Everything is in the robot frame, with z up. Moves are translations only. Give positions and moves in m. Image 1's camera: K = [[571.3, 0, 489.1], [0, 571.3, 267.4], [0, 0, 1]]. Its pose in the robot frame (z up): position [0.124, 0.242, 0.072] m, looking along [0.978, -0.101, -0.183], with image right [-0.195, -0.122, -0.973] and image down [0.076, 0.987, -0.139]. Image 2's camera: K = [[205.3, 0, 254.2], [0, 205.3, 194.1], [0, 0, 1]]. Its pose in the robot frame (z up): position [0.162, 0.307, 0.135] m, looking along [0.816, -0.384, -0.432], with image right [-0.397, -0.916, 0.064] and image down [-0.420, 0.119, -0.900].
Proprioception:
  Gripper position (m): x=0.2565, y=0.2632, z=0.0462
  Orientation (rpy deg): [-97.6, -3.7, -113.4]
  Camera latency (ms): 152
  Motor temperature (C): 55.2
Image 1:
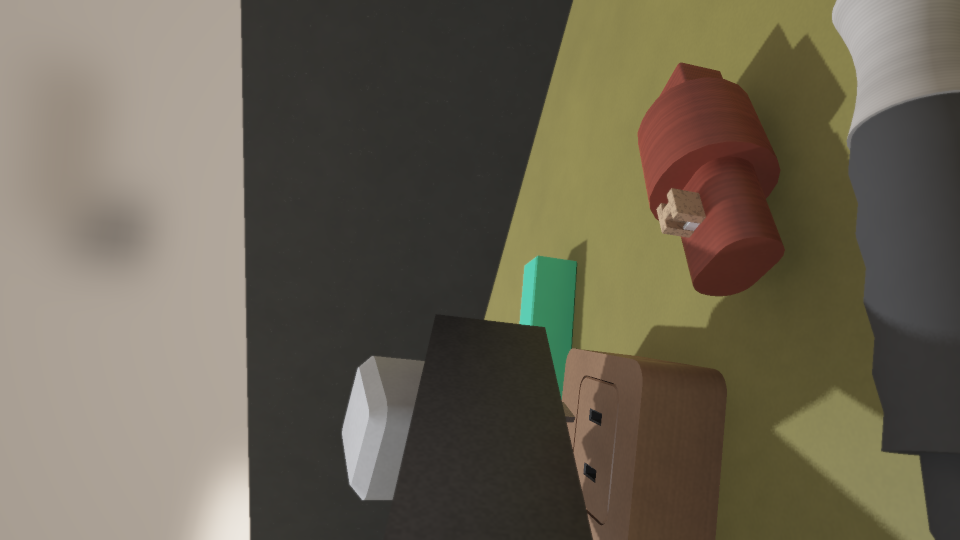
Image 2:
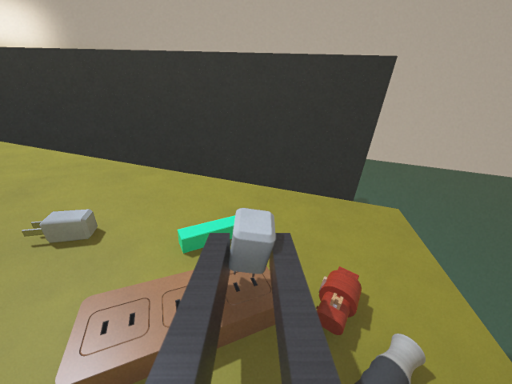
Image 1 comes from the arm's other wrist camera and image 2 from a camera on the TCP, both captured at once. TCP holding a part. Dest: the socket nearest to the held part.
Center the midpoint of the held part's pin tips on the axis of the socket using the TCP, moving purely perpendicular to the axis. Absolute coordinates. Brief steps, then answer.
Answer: Now at x=0.2565, y=0.2632, z=0.0462
Move by x=-0.0052, y=0.0007, z=0.0000
x: 0.2565 - 0.0052 = 0.2513
y: 0.2632 + 0.0007 = 0.2639
z: 0.0462 + 0.0000 = 0.0462
=> x=0.2513, y=0.2639, z=0.0462
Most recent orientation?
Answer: [-97.6, -3.7, -113.4]
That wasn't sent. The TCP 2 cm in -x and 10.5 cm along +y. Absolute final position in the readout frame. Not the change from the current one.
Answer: x=0.2365, y=0.3682, z=0.0462
